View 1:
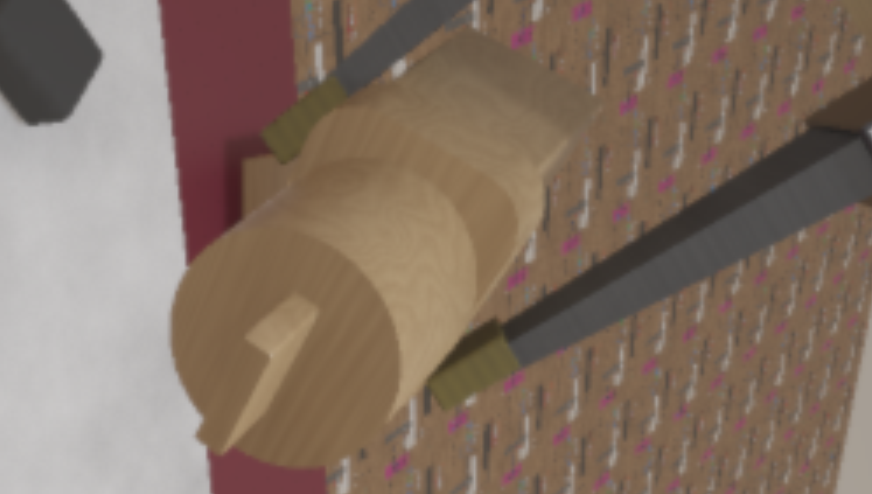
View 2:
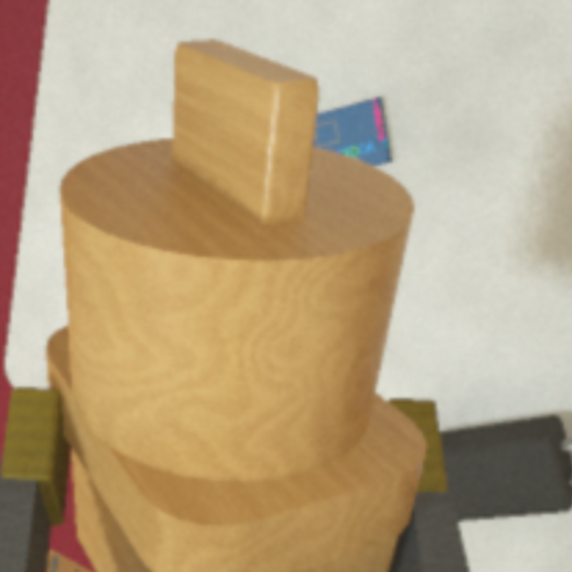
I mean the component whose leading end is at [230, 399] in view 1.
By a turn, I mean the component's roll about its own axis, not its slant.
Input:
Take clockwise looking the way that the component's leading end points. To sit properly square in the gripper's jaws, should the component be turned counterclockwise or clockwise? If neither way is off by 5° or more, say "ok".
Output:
Counterclockwise

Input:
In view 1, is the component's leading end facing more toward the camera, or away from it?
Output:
Toward
